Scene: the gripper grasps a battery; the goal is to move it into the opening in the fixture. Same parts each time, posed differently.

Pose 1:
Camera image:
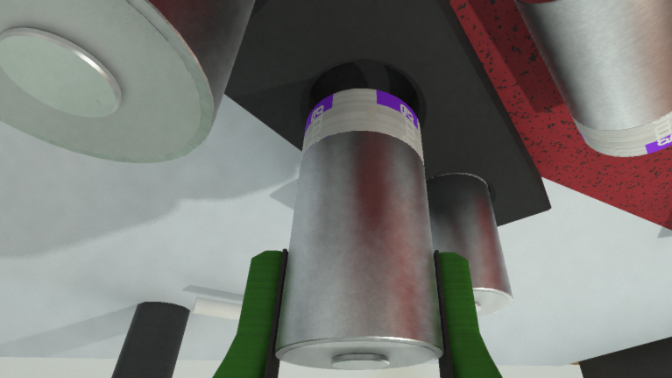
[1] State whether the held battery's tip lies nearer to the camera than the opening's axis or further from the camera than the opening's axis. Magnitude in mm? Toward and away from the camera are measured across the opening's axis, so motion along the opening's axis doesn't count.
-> 0 mm
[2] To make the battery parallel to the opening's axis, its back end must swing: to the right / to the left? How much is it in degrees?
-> 0 deg
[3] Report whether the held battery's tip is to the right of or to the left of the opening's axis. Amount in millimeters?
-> 0 mm
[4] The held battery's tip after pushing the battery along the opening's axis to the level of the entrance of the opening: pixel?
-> (363, 116)
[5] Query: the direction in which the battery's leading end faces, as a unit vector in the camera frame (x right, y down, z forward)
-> [-0.02, -0.85, 0.52]

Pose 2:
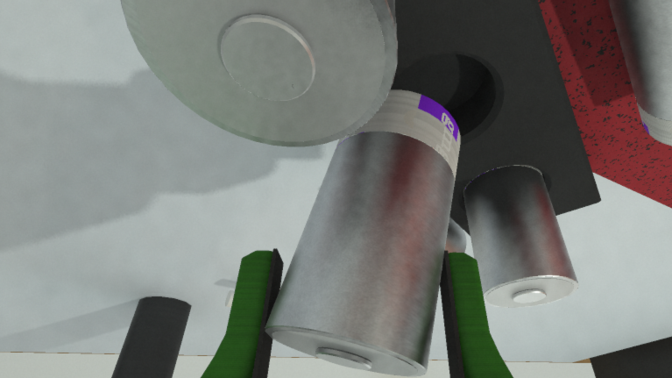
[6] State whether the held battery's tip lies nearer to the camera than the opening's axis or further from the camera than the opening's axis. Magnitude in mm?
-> Nearer, 3 mm
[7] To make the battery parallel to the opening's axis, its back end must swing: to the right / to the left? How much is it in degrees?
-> Right, 14 deg
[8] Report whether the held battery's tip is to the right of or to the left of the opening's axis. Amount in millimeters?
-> Left, 12 mm
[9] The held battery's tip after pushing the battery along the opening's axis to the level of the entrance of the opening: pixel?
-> (400, 106)
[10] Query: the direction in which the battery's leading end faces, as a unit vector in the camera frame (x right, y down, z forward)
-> [0.22, -0.84, 0.50]
